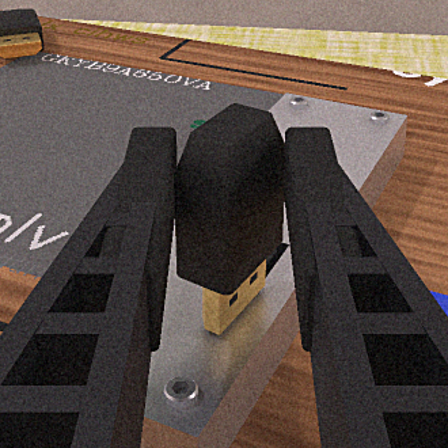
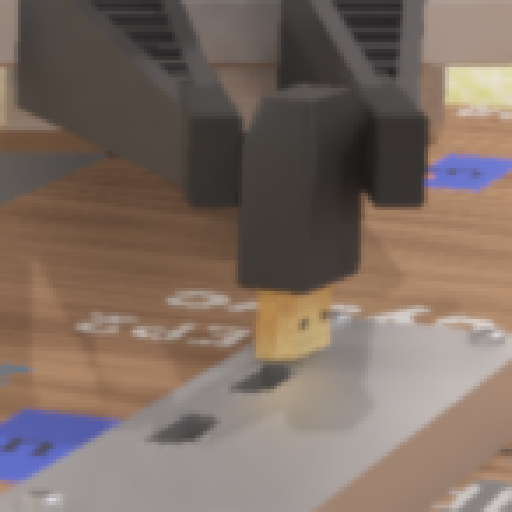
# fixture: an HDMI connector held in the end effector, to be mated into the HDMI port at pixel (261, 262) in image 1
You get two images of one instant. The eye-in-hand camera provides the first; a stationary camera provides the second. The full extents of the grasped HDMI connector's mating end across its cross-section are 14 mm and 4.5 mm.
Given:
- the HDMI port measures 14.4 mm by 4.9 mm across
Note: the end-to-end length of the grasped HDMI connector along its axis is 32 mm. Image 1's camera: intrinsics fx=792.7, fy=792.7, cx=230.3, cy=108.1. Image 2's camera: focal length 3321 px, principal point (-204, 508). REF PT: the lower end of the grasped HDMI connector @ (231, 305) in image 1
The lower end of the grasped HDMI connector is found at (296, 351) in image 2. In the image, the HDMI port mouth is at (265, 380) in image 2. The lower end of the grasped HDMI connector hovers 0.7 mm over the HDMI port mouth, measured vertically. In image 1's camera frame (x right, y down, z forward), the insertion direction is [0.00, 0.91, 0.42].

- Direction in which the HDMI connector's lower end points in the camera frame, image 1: [0.00, 0.90, 0.43]
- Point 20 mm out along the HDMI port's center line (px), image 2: (272, 217)
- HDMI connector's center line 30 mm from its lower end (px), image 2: (305, 111)
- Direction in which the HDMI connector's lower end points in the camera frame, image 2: [0.00, 0.96, 0.27]
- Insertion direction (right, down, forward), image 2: [0.00, 0.96, 0.28]
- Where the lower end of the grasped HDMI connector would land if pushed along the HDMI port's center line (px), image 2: (296, 356)
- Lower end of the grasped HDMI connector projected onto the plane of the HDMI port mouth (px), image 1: (231, 309)
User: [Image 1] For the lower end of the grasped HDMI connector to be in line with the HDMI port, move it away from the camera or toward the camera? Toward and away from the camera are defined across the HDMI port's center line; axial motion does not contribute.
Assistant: Away
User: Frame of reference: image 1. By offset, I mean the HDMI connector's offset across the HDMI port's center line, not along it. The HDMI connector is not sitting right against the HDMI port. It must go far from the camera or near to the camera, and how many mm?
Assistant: Far from the camera, by 12 mm.
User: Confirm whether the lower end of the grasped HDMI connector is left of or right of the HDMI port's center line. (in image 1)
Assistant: Left
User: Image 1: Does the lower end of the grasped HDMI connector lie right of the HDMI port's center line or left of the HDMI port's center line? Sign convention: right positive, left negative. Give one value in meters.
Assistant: -0.005
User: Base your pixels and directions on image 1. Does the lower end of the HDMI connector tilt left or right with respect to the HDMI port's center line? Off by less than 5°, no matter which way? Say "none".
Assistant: none
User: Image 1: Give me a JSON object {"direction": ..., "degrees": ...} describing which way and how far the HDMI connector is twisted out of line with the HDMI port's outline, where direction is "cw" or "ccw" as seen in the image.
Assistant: {"direction": "cw", "degrees": 6}
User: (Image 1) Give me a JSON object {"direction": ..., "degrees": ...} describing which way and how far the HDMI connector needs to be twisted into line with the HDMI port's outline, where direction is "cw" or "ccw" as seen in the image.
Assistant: {"direction": "ccw", "degrees": 6}
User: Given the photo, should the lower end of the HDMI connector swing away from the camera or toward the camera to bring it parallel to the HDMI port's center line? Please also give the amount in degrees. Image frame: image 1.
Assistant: Toward, 1°
